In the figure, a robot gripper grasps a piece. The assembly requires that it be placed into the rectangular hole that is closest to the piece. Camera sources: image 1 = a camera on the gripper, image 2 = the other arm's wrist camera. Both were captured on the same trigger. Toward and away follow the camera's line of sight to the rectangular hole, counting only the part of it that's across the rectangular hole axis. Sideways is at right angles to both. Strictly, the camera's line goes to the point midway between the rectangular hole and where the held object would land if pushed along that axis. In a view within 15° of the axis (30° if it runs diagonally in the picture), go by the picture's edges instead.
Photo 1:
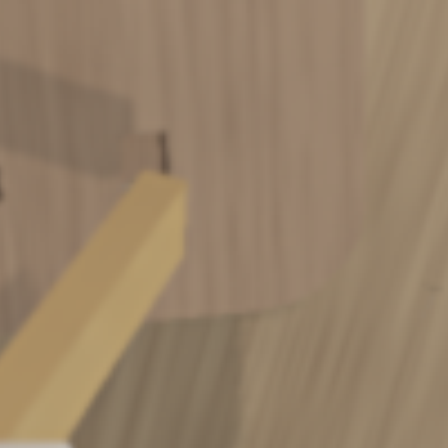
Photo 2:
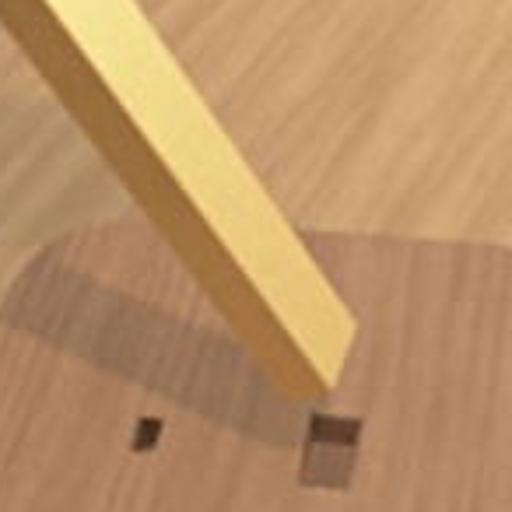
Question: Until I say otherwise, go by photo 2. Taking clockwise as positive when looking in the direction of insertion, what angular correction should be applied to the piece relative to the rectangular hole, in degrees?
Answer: -6°

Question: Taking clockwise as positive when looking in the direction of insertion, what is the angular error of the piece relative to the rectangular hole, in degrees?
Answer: 6°

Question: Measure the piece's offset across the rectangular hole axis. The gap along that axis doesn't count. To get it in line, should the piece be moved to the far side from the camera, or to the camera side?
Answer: To the camera side, 1 mm.

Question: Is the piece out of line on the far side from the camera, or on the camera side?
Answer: On the far side from the camera, 1 mm.

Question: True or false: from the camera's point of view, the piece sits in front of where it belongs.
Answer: False

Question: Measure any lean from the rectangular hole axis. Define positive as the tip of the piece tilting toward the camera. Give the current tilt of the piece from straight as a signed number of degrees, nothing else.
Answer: 10

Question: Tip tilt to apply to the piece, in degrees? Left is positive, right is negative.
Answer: +28°

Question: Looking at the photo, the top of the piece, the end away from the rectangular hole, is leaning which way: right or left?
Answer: left
